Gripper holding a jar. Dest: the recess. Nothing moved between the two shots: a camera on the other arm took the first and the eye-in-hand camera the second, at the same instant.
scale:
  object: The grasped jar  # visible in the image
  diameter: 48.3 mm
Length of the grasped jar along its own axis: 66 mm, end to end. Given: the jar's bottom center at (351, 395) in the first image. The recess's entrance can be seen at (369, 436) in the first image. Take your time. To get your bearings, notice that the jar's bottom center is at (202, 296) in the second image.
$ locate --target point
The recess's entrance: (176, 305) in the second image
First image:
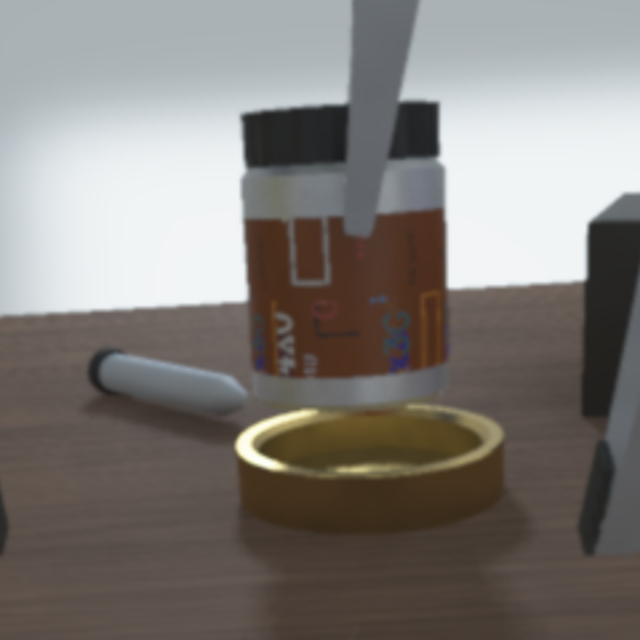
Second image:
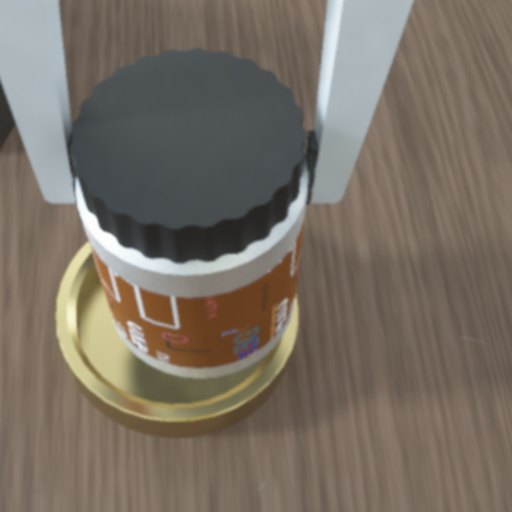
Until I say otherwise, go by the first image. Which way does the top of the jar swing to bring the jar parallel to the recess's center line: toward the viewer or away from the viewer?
Toward
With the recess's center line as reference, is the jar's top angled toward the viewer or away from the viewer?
Away
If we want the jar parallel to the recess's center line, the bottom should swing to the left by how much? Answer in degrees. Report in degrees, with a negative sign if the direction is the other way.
0.0
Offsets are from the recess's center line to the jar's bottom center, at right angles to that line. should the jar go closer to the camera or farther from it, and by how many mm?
farther from the camera, 7 mm
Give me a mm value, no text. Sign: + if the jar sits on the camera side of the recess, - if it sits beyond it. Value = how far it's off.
7
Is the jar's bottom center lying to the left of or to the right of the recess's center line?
Left
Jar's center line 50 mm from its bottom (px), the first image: (342, 183)
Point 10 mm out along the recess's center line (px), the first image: (367, 398)
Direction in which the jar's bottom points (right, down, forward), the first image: [0.06, 0.95, 0.31]
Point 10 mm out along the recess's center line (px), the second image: (176, 287)
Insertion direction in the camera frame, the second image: [0.00, 0.57, 0.82]
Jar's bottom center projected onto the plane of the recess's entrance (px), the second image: (201, 318)
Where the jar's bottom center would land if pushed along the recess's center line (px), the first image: (353, 444)
